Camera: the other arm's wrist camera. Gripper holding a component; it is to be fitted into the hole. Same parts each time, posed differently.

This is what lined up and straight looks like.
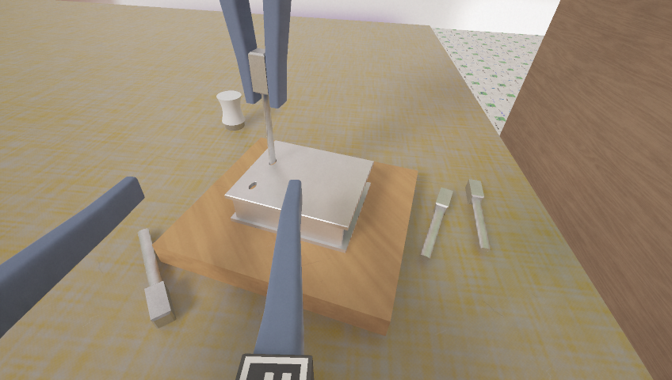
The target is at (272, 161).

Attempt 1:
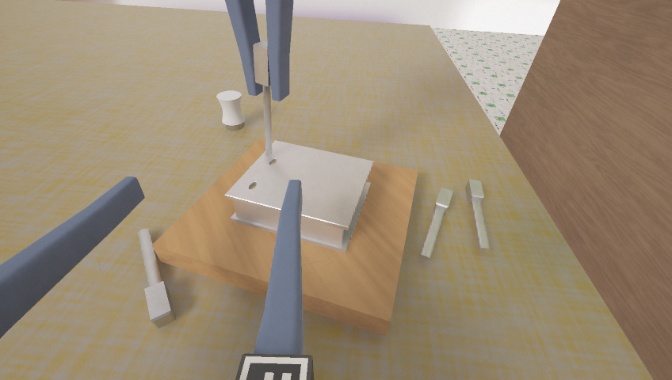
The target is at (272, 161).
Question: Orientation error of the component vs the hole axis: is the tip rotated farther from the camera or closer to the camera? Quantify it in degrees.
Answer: 0°
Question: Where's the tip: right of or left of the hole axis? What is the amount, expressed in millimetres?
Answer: left, 2.3 mm
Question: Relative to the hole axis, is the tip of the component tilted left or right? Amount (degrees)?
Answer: left, 4°
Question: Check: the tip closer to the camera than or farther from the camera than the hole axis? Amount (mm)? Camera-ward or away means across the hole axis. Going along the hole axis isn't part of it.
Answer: farther, 7.0 mm
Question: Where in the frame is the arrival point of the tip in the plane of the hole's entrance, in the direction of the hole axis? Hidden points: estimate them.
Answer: (268, 156)

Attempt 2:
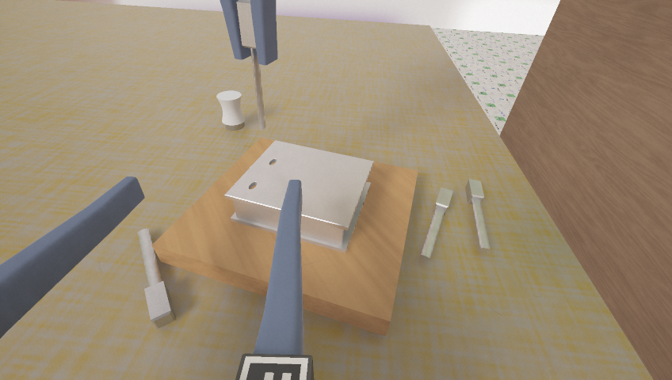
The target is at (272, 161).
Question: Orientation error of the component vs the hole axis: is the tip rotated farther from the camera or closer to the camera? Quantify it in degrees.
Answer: closer, 2°
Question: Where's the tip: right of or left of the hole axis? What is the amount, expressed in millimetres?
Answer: left, 4.1 mm
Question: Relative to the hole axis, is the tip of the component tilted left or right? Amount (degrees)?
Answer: left, 1°
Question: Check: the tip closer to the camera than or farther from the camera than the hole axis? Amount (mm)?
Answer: farther, 9.1 mm
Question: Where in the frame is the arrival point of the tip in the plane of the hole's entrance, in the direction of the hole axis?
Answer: (266, 155)

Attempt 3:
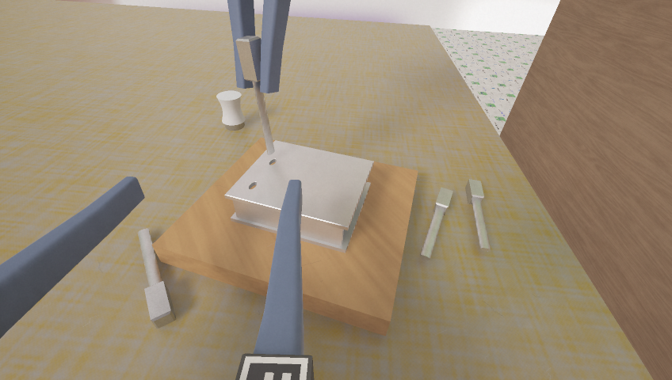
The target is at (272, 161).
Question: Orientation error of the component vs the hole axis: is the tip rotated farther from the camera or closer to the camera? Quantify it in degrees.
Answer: closer, 4°
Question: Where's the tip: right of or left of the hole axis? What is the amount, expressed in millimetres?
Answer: left, 0.4 mm
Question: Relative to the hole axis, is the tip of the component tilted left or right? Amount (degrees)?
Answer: right, 4°
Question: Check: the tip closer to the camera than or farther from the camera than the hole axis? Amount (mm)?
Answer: farther, 3.7 mm
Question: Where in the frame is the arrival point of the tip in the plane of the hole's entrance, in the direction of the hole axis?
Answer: (272, 159)

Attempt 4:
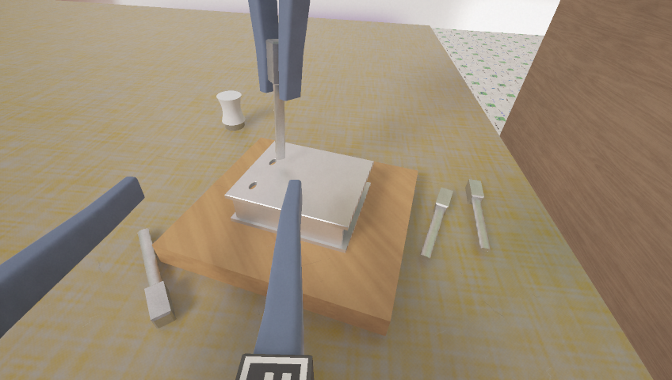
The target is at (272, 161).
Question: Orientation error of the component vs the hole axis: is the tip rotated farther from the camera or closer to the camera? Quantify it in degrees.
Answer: closer, 5°
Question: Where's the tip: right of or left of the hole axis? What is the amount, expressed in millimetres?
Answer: right, 5.6 mm
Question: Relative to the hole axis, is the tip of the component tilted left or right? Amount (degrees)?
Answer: left, 3°
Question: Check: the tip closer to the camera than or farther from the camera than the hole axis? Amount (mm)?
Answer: closer, 4.5 mm
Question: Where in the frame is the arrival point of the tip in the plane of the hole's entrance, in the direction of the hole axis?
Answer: (281, 164)

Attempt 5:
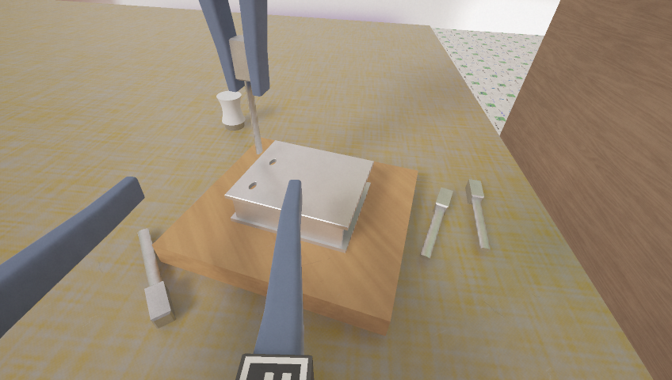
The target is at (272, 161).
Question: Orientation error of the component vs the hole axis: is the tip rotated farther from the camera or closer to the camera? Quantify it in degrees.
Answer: closer, 2°
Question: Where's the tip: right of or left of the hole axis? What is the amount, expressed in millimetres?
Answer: left, 8.3 mm
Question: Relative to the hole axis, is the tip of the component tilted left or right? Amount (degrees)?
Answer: right, 1°
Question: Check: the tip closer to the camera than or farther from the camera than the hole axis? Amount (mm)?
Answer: farther, 6.3 mm
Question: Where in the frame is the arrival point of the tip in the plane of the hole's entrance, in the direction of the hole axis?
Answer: (260, 158)

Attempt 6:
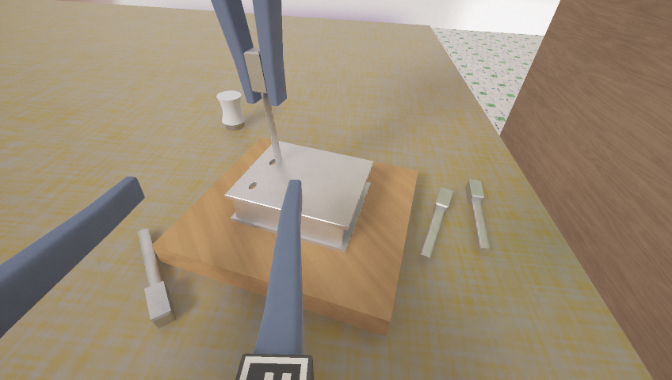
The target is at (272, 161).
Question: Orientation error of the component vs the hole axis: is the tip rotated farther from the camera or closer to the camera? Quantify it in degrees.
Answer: closer, 2°
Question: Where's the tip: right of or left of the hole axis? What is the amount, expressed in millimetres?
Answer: right, 4.4 mm
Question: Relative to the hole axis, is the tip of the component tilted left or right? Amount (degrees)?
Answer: right, 5°
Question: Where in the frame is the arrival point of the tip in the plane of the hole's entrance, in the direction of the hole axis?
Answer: (279, 161)
